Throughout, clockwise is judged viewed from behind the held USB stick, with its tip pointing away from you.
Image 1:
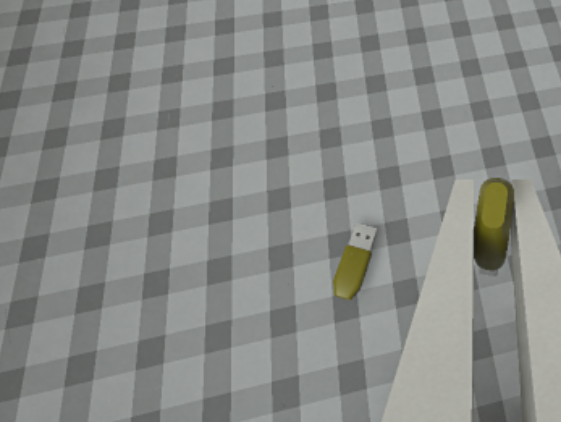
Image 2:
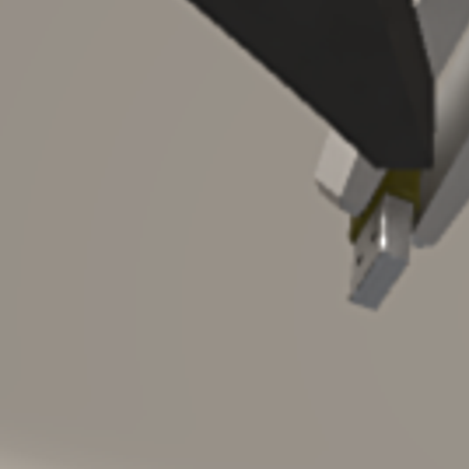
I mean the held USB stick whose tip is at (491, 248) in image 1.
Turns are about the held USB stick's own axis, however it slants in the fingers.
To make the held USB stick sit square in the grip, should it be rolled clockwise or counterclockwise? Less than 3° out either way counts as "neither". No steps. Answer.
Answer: counterclockwise
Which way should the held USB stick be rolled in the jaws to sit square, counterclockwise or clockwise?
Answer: counterclockwise
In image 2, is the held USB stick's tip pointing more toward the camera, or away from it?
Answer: toward
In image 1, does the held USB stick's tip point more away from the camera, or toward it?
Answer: away
